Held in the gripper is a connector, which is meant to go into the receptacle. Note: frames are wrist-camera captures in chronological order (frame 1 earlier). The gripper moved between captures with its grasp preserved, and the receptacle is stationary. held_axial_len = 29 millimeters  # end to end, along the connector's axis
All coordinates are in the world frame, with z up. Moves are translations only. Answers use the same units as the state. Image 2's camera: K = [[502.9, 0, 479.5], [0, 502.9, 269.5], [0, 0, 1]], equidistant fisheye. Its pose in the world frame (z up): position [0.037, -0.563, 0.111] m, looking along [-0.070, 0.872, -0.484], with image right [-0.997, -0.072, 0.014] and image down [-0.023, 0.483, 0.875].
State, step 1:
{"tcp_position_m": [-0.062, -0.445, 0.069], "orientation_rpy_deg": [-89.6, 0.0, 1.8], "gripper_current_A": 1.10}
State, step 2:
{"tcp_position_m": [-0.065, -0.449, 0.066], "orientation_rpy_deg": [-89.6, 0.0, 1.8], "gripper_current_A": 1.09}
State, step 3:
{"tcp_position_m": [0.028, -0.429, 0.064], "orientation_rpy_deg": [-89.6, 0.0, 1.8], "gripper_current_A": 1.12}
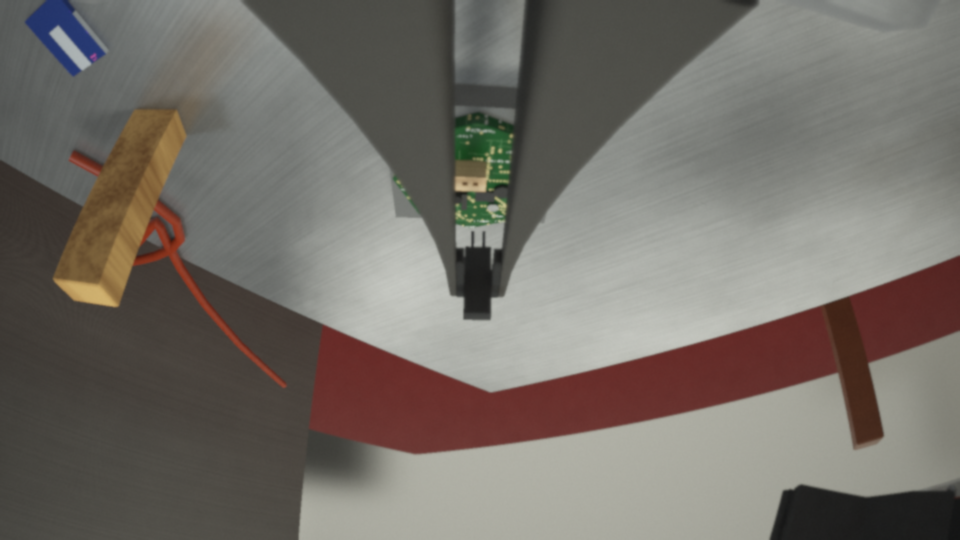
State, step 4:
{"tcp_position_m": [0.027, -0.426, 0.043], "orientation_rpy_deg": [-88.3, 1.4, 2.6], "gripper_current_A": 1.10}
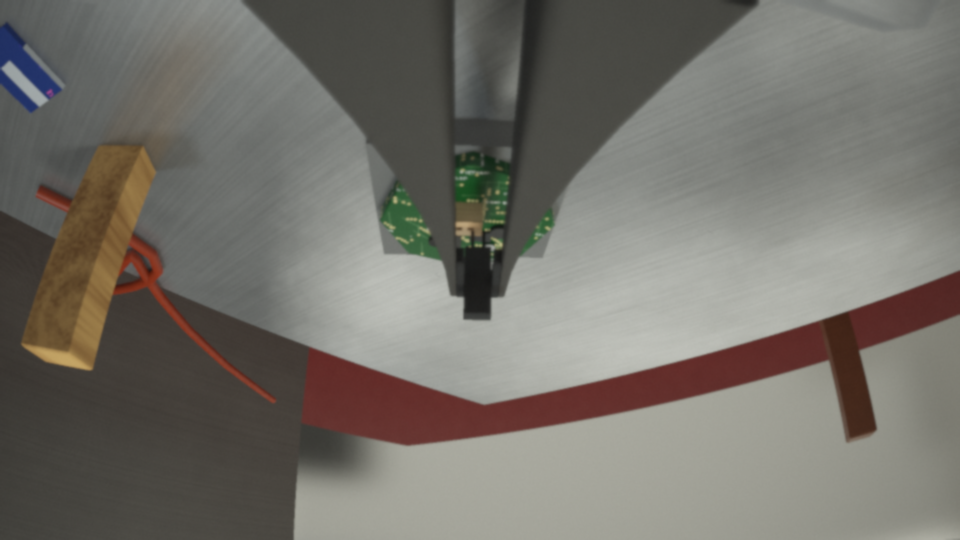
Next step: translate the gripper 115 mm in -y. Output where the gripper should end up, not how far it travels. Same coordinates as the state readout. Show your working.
Now at [0.027, -0.426, 0.043]
Move by [0.000, -0.115, 0.000]
x: 0.027 + 0.000 = 0.027
y: -0.426 - 0.115 = -0.541
z: 0.043 + 0.000 = 0.043
So: [0.027, -0.541, 0.043]
